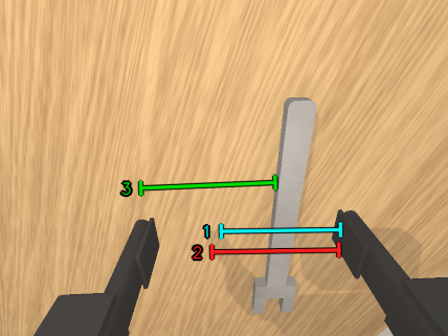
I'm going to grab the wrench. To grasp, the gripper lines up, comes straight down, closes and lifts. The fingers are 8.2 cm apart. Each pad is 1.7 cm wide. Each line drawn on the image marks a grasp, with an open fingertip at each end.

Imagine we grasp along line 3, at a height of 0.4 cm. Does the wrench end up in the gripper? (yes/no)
no
